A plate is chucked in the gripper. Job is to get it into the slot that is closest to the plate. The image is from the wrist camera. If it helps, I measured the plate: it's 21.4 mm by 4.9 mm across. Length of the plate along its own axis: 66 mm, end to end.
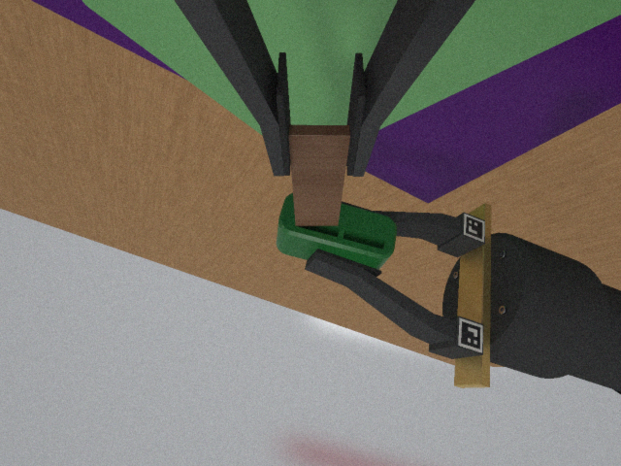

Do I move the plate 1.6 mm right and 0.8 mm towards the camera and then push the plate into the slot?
Not yet. Swing the plate's rear end 7° right, pivoting on its tip. Roll it 13° clockwise, as seen from its rear end. Then make that move, and slide it straight in.
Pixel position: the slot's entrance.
(318, 227)
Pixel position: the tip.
(316, 221)
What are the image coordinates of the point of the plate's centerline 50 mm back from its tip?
(318, 159)
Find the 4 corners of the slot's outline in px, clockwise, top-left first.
(299, 217), (339, 228), (337, 237), (296, 226)
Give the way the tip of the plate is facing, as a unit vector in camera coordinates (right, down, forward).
[-0.01, 0.44, 0.90]
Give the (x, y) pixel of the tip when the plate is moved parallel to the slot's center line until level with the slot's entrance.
(315, 225)
